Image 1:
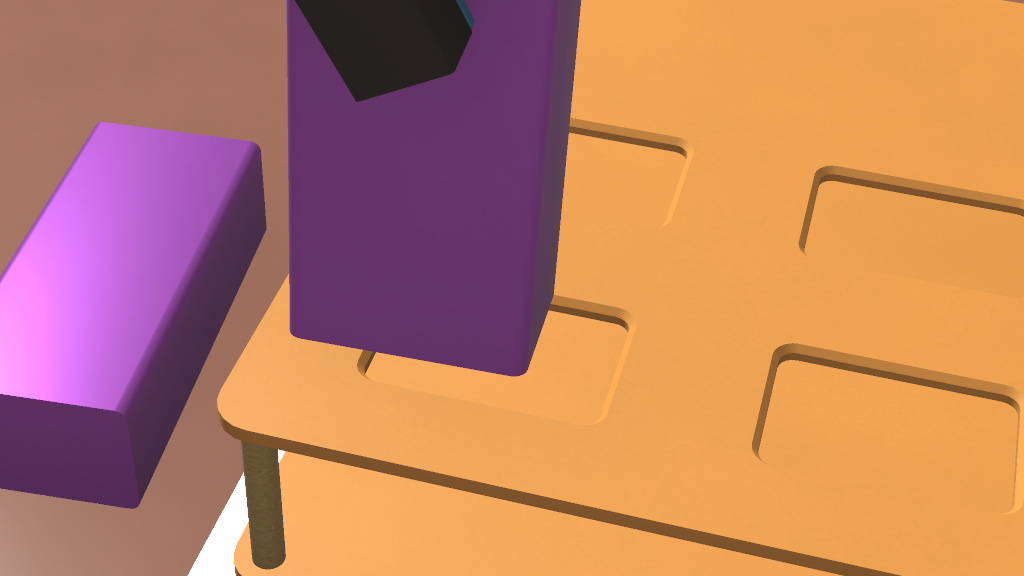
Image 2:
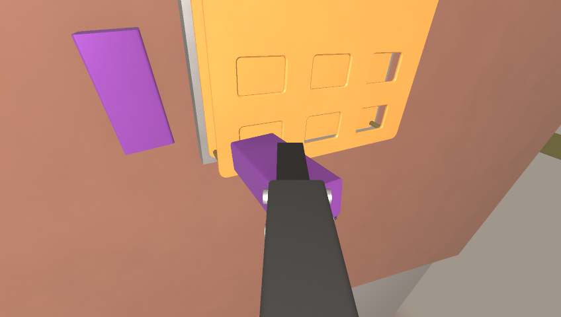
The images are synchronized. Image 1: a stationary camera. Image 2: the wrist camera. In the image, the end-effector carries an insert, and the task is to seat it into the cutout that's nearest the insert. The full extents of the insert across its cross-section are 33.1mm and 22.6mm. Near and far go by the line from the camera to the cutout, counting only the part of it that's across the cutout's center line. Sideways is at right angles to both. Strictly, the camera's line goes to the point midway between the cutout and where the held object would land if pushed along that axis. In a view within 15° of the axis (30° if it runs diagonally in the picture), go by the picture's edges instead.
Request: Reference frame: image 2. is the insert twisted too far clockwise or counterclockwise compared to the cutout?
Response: counterclockwise
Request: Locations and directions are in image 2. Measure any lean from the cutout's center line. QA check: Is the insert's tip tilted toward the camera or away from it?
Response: The tip is tilted 5° away from the camera.
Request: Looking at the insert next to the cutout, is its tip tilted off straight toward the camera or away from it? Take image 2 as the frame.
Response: Its tip is tilted off away from the camera.
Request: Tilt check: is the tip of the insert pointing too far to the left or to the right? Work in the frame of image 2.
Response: left
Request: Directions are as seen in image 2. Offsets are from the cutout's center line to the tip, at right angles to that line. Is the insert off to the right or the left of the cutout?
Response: It's off to the left.
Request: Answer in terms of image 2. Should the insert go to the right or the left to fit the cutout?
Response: It should go to the right.
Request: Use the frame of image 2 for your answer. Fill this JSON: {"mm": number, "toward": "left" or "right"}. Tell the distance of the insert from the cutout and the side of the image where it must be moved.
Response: {"mm": 11, "toward": "right"}
